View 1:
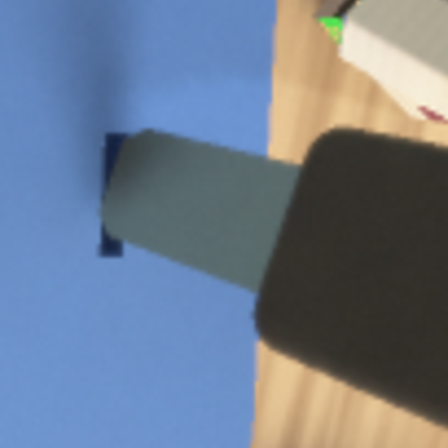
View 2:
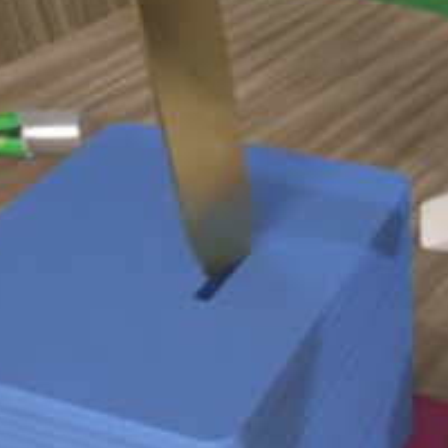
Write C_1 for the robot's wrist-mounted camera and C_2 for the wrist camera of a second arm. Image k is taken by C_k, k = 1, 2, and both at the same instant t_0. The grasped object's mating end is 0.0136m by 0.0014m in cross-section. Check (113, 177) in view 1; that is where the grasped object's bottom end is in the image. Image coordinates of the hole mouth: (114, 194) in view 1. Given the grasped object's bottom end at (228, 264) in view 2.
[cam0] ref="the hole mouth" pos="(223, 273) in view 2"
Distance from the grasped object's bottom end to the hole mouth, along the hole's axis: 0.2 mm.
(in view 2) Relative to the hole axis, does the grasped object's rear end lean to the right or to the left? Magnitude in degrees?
0 degrees
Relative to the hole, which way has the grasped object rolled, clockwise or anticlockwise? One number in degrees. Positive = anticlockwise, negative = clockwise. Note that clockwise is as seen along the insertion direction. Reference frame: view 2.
-17
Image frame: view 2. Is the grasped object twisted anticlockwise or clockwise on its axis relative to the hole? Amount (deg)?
clockwise, 17 degrees
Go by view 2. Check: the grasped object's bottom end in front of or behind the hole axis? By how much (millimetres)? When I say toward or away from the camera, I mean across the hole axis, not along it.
behind, 1.9 mm
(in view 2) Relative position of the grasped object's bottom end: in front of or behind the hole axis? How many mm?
behind, 1.9 mm
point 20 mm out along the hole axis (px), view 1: (165, 212)
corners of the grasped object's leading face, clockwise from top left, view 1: (124, 138), (129, 140), (103, 216), (98, 214)
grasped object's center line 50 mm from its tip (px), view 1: (256, 222)
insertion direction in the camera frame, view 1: [-0.50, -0.16, 0.85]
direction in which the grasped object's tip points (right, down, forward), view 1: [-0.50, -0.16, 0.85]
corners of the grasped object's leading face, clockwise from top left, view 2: (205, 278), (247, 250), (250, 251), (208, 279)
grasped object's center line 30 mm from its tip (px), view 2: (195, 96)
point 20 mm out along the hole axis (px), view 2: (202, 166)
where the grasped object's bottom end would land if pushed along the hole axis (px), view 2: (228, 265)
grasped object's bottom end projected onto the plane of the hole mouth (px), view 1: (113, 177)
